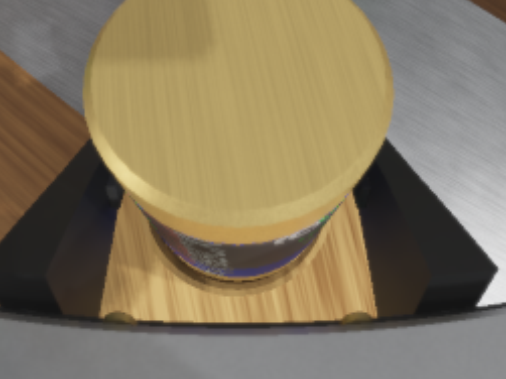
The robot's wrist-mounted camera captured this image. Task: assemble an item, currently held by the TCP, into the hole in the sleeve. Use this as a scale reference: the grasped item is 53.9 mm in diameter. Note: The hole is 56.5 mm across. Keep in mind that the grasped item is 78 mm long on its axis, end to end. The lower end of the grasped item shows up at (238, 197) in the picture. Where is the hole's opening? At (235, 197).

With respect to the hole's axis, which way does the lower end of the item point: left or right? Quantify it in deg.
left, 0.1 degrees
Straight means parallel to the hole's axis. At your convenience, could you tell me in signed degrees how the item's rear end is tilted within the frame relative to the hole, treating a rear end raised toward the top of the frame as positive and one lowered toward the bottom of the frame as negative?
+9.2°
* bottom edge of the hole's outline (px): (235, 283)
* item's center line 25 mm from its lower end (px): (238, 171)
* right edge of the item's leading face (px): (315, 196)
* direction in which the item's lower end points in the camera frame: [0.00, 0.41, 0.91]
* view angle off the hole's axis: 7.1 degrees
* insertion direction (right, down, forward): [0.00, 0.26, 0.97]
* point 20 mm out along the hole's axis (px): (235, 189)
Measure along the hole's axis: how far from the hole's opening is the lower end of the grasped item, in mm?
Unclear from nearly end-on: roughly 1 to 18 mm. A side view would settle it.
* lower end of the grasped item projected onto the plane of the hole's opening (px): (238, 199)
